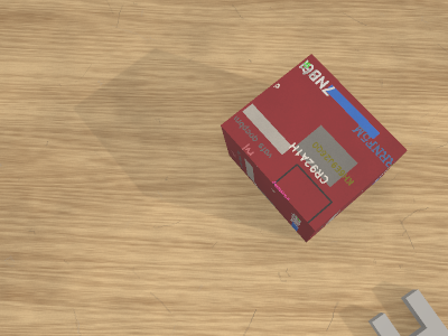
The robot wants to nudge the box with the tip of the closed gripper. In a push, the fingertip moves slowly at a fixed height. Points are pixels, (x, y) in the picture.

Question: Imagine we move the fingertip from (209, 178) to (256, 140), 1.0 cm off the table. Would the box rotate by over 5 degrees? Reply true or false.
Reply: true
